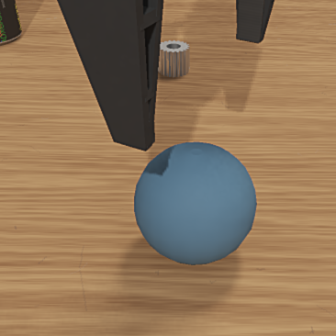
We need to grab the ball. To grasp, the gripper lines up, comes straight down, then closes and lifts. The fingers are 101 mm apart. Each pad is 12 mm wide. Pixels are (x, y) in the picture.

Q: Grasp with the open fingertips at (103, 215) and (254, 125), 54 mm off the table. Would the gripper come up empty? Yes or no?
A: Yes
